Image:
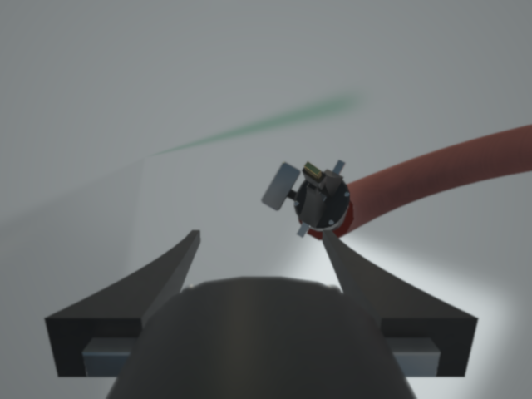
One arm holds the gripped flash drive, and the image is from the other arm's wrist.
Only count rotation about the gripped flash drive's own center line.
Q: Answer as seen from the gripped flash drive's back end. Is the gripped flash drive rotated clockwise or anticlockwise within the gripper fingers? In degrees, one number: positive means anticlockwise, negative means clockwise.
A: 9
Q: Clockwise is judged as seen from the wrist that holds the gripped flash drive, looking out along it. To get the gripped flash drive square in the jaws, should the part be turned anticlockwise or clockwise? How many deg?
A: 9 degrees clockwise
